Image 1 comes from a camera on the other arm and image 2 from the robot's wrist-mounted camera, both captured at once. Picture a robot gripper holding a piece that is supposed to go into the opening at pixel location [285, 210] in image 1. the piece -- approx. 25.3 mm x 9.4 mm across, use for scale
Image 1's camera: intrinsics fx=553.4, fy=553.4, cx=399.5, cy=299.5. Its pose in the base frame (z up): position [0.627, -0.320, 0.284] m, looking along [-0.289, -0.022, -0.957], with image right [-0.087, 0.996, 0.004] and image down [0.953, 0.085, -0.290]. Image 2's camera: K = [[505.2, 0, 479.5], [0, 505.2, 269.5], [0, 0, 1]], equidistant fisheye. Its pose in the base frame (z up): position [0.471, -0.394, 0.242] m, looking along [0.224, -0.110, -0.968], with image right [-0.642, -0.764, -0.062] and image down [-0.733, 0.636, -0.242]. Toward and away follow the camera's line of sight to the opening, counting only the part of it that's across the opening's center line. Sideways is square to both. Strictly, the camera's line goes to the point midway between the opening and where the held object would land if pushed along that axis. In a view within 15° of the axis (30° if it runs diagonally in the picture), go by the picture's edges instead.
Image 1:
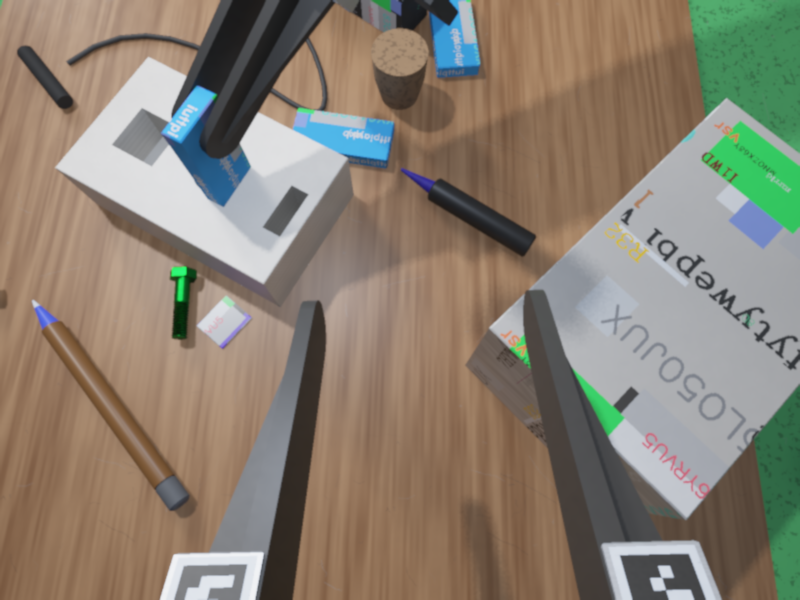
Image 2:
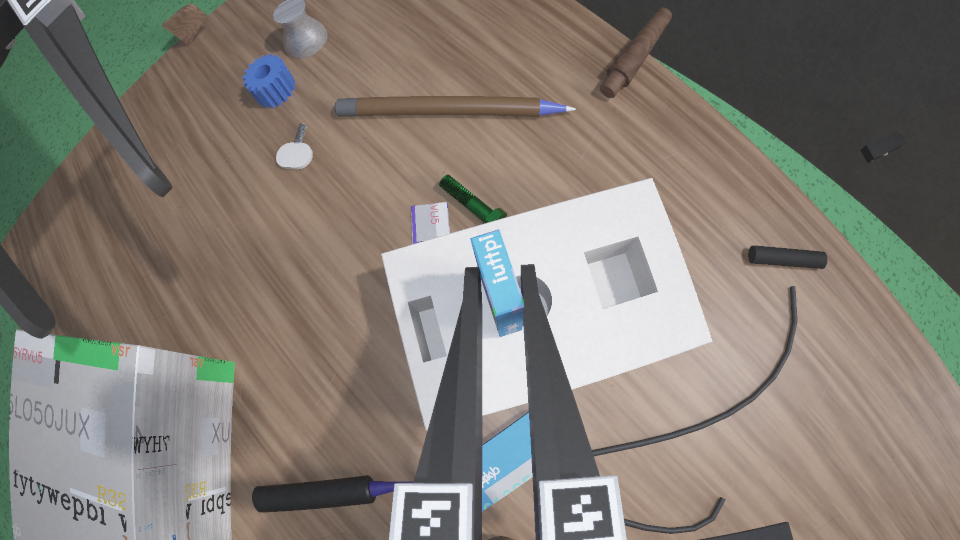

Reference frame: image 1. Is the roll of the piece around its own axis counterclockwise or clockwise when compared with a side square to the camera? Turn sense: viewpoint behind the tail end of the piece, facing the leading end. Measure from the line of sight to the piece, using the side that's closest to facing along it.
counterclockwise

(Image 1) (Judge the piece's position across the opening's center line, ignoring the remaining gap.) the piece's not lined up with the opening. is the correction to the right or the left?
to the right

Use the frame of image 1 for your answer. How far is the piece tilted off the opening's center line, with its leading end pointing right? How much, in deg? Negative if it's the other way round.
0

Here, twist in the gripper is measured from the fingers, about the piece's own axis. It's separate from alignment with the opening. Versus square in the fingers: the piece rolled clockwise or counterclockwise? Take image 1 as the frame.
counterclockwise

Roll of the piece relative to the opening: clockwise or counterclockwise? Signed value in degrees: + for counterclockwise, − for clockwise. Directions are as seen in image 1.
2

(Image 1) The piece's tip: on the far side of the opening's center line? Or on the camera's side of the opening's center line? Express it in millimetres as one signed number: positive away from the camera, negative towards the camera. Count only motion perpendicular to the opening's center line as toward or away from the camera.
26

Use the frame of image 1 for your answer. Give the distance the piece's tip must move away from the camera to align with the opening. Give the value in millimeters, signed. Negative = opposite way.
-26
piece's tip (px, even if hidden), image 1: [230, 183]
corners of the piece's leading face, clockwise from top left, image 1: [236, 160], [250, 167], [223, 206], [209, 199]
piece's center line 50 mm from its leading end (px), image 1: [194, 123]
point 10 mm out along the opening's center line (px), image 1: [281, 201]
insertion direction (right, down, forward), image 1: [0.00, 0.29, 0.96]
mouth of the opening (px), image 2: [426, 328]
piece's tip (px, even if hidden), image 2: [501, 304]
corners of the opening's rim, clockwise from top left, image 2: [407, 302], [430, 295], [447, 356], [423, 362]
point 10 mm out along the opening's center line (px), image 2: [422, 325]
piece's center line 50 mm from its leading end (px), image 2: [497, 276]
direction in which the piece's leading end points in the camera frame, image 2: [0.06, 0.24, 0.97]
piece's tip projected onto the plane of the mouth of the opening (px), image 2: [501, 304]
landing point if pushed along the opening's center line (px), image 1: [230, 183]

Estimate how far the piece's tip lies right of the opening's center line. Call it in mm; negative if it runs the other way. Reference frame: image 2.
30

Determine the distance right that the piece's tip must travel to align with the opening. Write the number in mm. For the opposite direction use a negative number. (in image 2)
-30

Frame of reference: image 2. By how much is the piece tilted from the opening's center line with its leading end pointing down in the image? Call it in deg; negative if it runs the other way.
0

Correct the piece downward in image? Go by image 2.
Yes

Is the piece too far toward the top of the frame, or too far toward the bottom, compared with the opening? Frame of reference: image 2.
Too far toward the top
